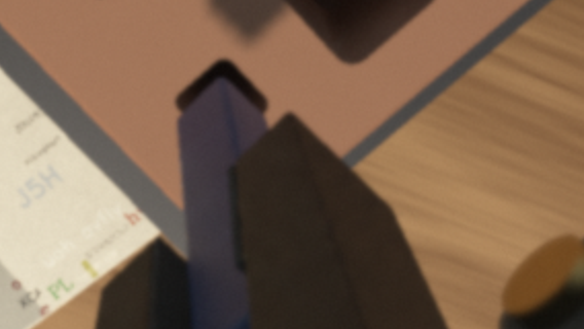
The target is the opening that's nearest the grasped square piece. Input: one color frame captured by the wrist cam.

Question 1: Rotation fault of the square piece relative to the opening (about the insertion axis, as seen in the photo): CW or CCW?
CCW
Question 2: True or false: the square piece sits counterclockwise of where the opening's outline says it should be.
True.
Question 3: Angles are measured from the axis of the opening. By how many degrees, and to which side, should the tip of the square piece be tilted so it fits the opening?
2° to the right
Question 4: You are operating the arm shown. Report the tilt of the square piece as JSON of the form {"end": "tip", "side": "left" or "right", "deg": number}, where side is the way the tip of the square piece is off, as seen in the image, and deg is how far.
{"end": "tip", "side": "left", "deg": 2}
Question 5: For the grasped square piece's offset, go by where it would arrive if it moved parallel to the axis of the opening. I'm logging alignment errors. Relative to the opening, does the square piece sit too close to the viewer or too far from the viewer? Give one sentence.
It sits too close to the viewer.
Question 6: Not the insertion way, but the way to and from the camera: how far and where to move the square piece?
1 mm farther from the camera
